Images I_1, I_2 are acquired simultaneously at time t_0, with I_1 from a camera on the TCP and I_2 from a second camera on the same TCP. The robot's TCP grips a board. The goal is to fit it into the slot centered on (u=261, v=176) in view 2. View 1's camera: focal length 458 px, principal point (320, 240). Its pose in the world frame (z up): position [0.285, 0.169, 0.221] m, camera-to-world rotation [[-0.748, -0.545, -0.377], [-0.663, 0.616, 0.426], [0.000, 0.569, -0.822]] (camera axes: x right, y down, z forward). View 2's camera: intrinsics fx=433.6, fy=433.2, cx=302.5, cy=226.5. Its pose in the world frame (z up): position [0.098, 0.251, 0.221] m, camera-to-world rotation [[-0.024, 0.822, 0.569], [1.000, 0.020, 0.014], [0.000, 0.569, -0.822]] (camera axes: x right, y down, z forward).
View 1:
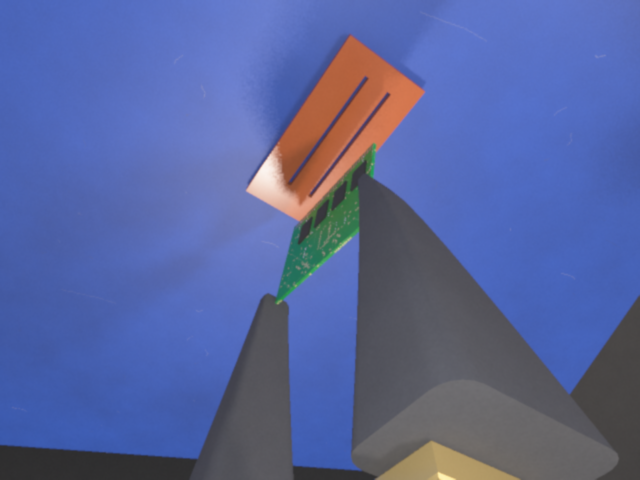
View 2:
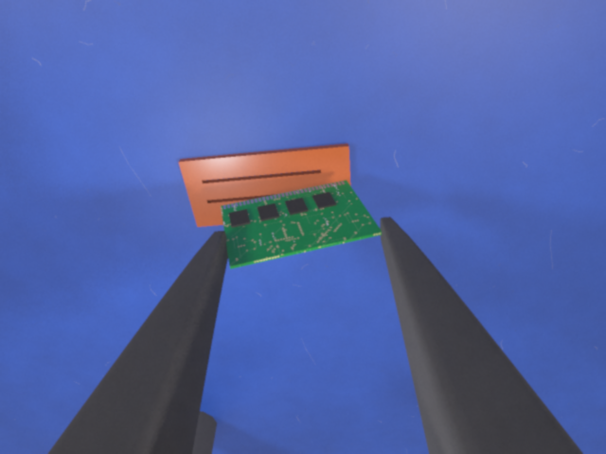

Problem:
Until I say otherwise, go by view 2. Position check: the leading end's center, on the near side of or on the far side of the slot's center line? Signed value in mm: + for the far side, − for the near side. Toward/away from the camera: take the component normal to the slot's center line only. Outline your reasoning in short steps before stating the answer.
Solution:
View 2: leading end at (284, 193), slot at (261, 176)
View 1: leading end at (331, 189), slot at (346, 148)
Let g be the gap along the axis, d the offset away from view 2's camera, and s the offset to the right in view 2
s ≈ 13.7 mm
In view 2 it looks 6.4 mm out along the axis: 0.48 g + 0.88 d - 0.05 s = 6.4
In view 1 it looks 18.1 mm out along the axis: 0.4 g - 0.76 d + 0.51 s = 18.1
Solving: g = 21.2 mm, d = -3.5 mm
Answer: -3.5
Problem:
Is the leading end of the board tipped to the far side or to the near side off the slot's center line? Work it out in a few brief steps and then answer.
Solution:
Leading end at (284, 193)
50 mm back along its center line: (308, 250)
If it were straight, that would be at (280, 253)
The difference has a component of 4.5 px to the near side
At about 1.88 px/mm, that's 4.5 / 1.88 = 2.4 mm
Its rear end leans asin(2.4 / 50) = 3° that way, so its leading end points to the far side
Answer: far side
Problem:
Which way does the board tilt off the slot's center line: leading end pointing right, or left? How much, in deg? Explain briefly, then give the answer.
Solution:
Leading end at (284, 193)
50 mm back along its center line: (308, 250)
If it were straight, that would be at (280, 253)
The difference has a component of 26.7 px right
At about 2.36 px/mm, that's 26.7 / 2.36 = 11.3 mm
Its rear end leans asin(11.3 / 50) = 13° that way, so its leading end points left
Answer: 13 deg left
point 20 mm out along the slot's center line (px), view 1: (348, 166)
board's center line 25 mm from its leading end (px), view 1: (324, 225)
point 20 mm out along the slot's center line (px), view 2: (258, 194)
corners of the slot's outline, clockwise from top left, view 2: (202, 180), (319, 169), (320, 173), (203, 183)
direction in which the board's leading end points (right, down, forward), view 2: [-0.23, -0.54, 0.81]
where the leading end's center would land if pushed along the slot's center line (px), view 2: (286, 174)
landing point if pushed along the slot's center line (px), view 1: (330, 169)
